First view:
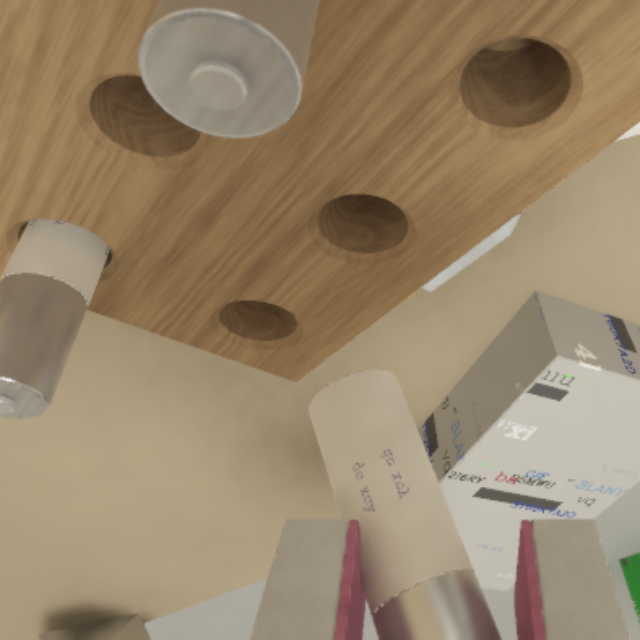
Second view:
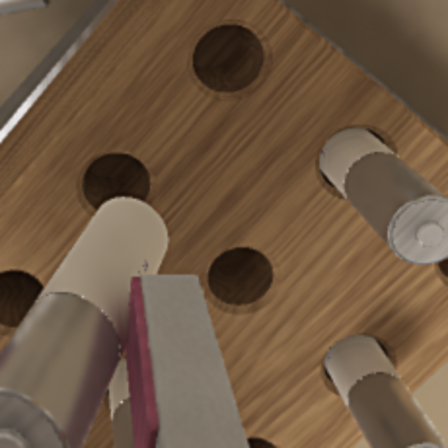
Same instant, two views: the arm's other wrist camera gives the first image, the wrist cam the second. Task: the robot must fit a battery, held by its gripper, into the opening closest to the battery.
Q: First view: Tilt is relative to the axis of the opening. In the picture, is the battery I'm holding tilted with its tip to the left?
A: Yes
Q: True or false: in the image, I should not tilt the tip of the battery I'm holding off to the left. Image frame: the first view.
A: True
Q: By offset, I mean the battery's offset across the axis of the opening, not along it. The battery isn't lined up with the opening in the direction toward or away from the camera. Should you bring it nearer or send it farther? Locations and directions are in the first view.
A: Nearer
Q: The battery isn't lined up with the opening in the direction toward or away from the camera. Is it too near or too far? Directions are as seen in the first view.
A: Too far
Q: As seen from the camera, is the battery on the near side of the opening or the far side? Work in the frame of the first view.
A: far
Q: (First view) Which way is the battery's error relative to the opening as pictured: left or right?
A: Right
